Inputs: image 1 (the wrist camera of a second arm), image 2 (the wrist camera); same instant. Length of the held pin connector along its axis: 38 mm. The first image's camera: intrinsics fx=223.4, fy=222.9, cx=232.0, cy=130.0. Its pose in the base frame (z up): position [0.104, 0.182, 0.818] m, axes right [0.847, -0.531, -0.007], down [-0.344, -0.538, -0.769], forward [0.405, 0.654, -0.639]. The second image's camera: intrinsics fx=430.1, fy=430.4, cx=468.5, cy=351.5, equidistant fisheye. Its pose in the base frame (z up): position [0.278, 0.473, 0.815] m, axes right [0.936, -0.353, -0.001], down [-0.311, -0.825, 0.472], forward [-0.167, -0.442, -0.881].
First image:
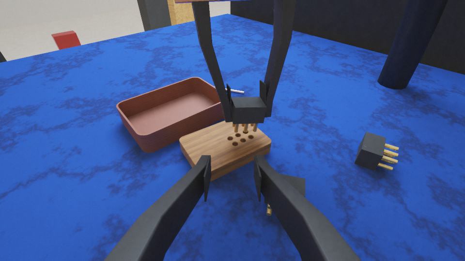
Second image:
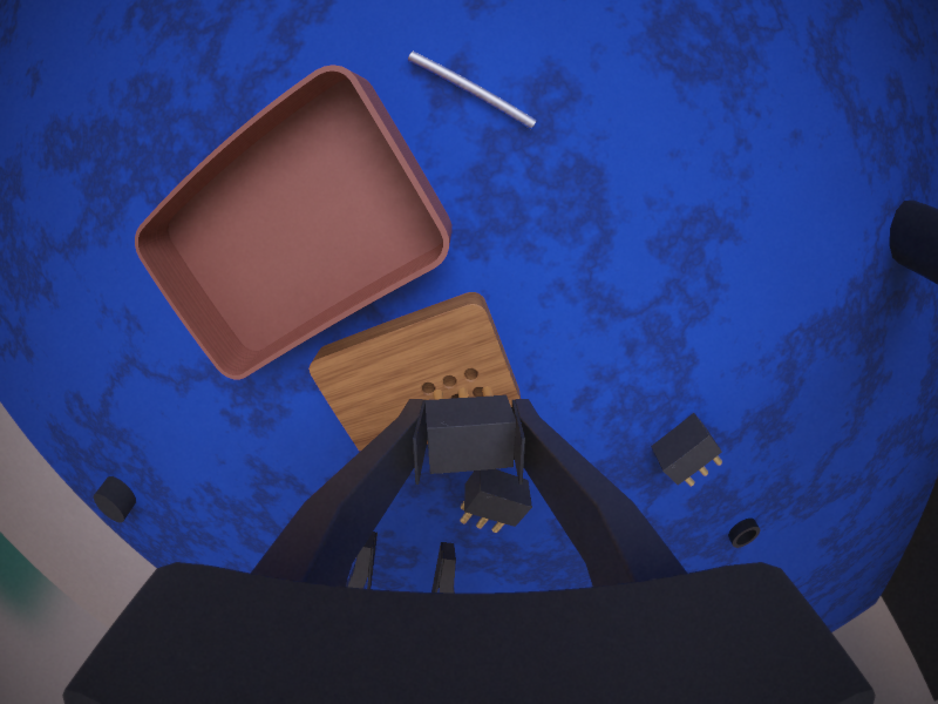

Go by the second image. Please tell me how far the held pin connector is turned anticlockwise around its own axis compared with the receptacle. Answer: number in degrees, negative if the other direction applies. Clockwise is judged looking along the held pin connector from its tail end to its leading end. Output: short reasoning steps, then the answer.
Across its leading end, its midline runs from [435, 404] to [489, 400]
Matched to the receptacle, that would run from [437, 412] to [488, 392]
So it's rolled about 21° clockwise
So: -21

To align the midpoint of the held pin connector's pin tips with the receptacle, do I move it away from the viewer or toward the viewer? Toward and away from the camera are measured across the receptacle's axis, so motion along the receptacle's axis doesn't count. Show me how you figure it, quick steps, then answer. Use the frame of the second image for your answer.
The second image: leading end at [462, 402], receptacle at [453, 391]
The first image: leading end at [244, 128], receptacle at [240, 137]
Let g be the gap along the axis, d the offset away from the second image's camera, and s the offset to the right in the second image
s ≈ 4.8 mm
In the second image it looks 5.4 mm out along the axis: 0.55 g + 0.83 d - 0.02 s = 5.4
In the first image it looks 11.7 mm out along the axis: 0.75 g - 0.65 d + 0.13 s = 11.7
Solving: g = 13.0 mm, d = -2.0 mm
So: away

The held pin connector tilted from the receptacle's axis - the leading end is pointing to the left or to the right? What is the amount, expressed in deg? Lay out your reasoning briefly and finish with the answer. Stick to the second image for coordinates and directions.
Leading end at [462, 402]
30 mm back along its center line: [470, 438]
If it were straight, that would be at [461, 441]
The difference has a component of 8.0 px to the right
At about 2.28 px/mm, that's 8.0 / 2.28 = 3.5 mm
Its tail end leans asin(3.5 / 30) = 7° that way, so its leading end points to the left
So: left, 7°

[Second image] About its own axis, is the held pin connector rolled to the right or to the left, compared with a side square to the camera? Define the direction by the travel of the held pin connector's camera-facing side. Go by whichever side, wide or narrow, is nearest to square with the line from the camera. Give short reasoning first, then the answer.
Across its leading end, its midline runs from [435, 404] to [489, 400]
Square to the camera, that would run from [435, 407] to [489, 397]
So it's rolled about 9° to the right
So: right

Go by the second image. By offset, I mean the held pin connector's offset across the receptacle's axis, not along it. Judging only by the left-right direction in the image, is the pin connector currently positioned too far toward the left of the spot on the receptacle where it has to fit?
No

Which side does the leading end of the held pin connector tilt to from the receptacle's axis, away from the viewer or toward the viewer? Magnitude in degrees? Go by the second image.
away, 3°

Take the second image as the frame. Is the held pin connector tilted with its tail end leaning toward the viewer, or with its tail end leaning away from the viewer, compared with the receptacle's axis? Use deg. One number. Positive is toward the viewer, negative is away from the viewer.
3
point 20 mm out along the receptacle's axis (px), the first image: [240, 125]
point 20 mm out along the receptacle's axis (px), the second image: [452, 413]
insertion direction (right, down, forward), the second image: [0.00, -0.47, 0.88]
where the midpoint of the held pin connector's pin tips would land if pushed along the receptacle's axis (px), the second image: [463, 388]
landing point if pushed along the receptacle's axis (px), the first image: [243, 136]

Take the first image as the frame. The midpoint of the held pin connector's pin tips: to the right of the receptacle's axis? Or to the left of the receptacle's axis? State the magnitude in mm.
right, 4.3 mm

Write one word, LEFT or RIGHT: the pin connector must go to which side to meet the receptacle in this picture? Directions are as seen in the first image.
LEFT
